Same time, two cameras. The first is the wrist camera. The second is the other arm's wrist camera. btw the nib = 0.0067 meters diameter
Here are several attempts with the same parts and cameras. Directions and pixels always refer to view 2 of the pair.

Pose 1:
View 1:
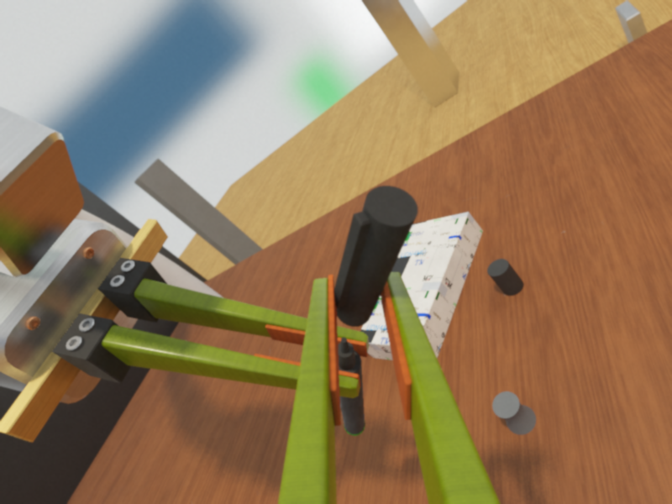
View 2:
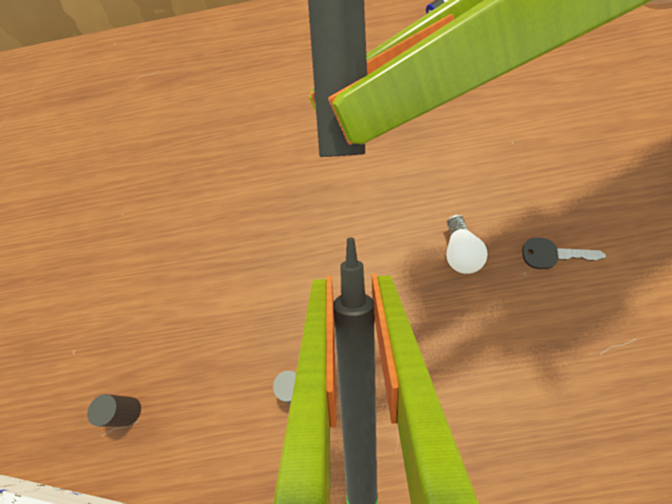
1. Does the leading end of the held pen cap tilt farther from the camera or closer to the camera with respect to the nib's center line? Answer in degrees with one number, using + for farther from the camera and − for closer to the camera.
-11.9

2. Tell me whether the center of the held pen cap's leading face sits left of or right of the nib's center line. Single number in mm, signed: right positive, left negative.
-1.0

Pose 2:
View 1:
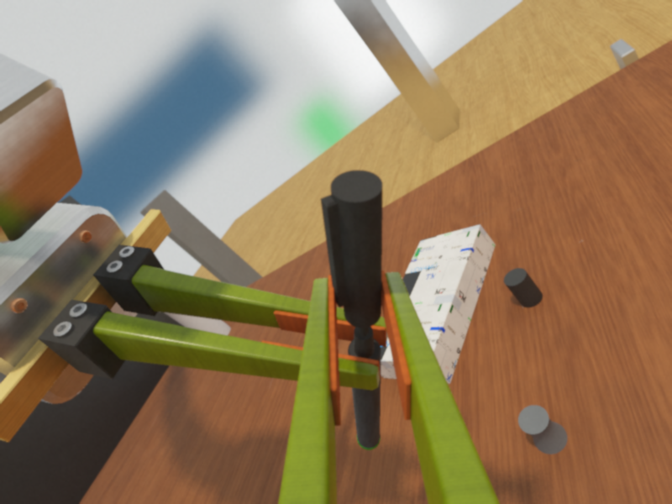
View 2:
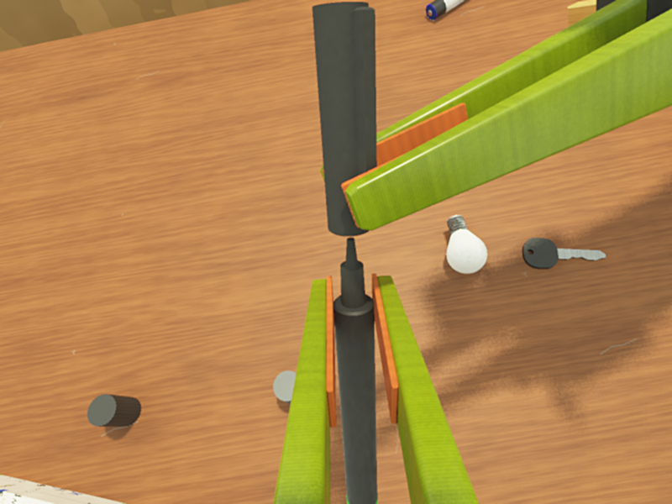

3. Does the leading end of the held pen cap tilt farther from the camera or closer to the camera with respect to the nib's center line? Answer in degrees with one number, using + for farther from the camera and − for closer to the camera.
0.0

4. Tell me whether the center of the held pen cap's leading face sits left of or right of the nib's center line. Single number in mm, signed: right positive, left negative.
0.0
